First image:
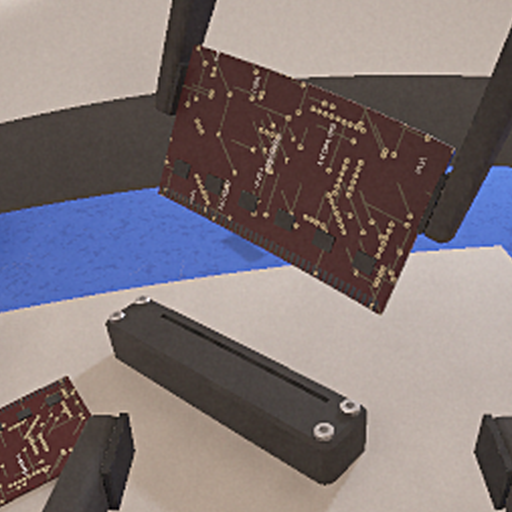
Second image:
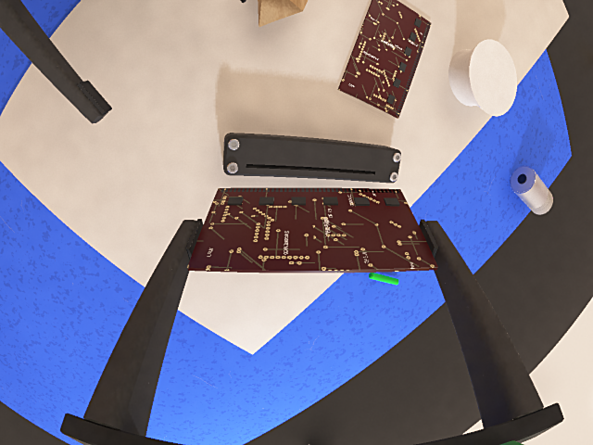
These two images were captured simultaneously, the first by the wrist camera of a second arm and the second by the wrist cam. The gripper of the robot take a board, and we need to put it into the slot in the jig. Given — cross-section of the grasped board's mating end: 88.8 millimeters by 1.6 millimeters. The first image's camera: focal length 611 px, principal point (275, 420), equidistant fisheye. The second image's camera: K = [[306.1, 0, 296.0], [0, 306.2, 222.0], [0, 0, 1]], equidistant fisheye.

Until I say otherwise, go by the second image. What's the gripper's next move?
Tilt the board's back end 14° right and 15° up in the image, pivoting on its leading end. Twist it 8° clockwise, as seen from its back end. Move the board 19.0 mm right and 1.8 mm down in the image. Then push it straight in.
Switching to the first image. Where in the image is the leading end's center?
(261, 247)
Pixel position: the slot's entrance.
(236, 352)
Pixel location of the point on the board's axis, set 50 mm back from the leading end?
(309, 98)
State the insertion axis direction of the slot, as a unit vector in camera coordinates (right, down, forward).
[0.07, 0.70, 0.71]
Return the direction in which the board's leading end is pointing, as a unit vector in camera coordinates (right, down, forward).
[-0.28, 0.73, 0.63]
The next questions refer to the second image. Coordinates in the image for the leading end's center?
(310, 188)
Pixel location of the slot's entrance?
(315, 169)
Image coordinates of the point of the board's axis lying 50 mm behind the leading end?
(314, 263)
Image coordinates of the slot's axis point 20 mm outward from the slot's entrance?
(325, 175)
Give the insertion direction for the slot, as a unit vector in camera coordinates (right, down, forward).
[-0.25, -0.36, 0.90]
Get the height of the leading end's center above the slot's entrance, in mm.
52.2 mm
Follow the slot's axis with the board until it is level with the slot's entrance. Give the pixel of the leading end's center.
(286, 167)
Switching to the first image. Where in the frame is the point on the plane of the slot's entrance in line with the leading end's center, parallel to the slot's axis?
(273, 371)
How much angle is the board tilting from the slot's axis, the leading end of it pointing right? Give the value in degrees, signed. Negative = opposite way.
-21
